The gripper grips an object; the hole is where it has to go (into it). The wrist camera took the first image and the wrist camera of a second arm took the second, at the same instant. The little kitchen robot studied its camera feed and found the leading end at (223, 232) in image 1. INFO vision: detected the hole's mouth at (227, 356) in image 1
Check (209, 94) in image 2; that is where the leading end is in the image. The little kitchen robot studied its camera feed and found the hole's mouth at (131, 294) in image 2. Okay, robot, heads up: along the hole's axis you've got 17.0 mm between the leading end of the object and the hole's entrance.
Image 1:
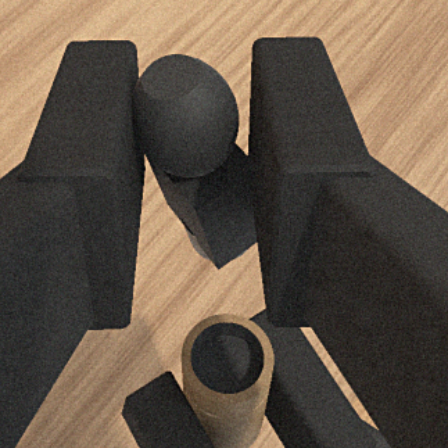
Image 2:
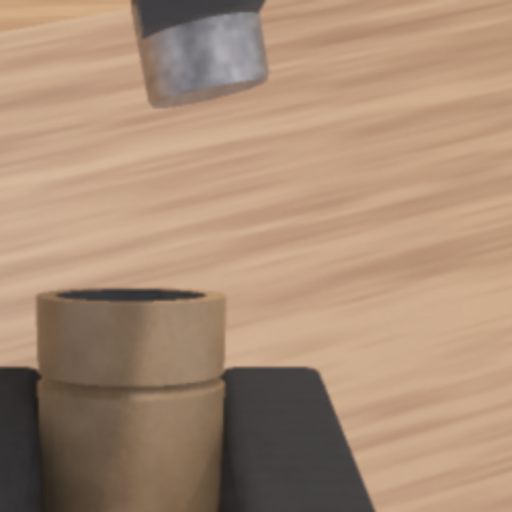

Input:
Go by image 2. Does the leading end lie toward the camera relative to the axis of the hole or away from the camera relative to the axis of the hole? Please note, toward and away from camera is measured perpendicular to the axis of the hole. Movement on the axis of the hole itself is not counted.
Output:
Away
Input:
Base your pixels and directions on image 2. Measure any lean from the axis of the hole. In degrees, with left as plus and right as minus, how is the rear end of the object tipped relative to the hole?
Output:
+12°
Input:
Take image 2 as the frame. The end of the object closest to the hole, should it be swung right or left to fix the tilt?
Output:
It should be swung left.
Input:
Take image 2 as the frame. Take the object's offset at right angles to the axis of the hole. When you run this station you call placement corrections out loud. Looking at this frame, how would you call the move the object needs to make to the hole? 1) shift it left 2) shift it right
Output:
1
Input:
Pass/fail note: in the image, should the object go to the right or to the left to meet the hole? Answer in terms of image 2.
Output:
To the left
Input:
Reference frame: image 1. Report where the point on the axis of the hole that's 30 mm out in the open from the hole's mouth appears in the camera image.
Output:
(233, 266)
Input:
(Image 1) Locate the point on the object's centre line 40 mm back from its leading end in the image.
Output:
(171, 77)
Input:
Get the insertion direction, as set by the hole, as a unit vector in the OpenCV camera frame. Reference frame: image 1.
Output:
[0.02, 0.68, 0.74]
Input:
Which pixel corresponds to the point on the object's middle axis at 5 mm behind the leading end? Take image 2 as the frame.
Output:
(199, 35)
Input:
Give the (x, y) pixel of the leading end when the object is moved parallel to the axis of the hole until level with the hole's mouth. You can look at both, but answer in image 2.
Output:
(205, 283)
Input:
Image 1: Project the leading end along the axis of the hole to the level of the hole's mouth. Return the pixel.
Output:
(221, 283)
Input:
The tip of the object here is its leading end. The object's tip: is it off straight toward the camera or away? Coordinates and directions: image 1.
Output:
Away, by 7°.
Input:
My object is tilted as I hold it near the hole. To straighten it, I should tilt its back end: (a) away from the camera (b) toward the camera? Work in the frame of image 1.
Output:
a
